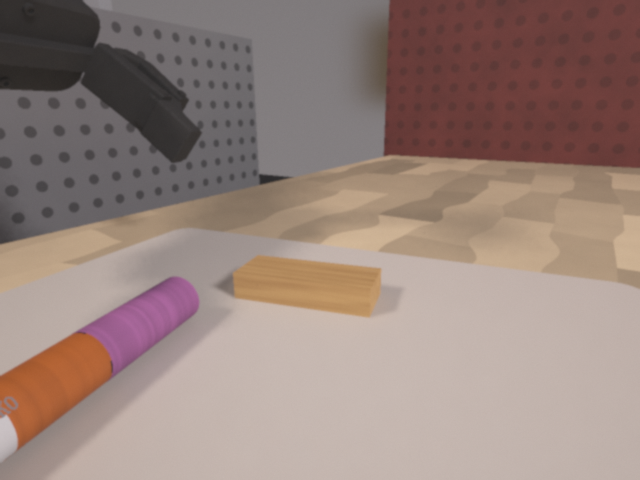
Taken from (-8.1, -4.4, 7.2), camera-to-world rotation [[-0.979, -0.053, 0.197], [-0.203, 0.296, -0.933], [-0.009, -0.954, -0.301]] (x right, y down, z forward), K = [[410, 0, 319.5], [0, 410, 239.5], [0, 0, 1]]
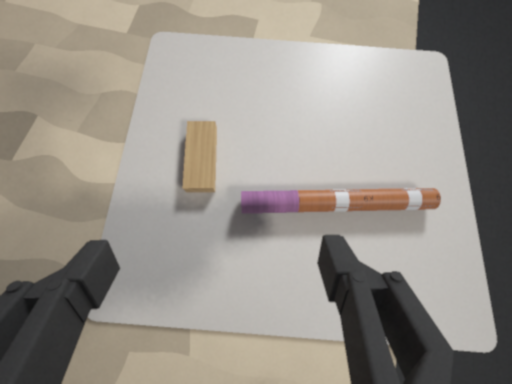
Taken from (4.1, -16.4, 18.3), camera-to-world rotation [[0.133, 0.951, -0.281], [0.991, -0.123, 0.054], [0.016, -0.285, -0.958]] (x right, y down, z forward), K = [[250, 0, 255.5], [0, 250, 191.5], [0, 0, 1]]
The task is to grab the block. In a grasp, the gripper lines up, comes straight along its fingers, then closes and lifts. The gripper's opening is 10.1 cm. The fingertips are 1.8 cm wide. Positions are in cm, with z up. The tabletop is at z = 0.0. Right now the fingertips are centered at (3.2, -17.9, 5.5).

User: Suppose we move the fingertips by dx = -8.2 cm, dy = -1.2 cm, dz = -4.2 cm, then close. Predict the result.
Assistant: It's held firmly, and lifts cleanly.

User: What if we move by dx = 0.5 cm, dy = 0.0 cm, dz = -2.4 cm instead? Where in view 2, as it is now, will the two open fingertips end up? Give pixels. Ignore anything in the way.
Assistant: (136, 266) and (310, 261)

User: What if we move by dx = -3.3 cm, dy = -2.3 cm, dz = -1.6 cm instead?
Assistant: (90, 204) and (263, 200)

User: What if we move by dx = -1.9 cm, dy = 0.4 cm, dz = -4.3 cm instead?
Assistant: (155, 227) and (303, 224)

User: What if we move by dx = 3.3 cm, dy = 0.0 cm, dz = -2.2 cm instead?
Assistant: (134, 318) and (320, 313)

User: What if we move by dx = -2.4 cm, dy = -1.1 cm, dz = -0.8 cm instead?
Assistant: (103, 212) and (287, 209)

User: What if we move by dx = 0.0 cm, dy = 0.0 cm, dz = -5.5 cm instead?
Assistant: (156, 258) and (299, 254)
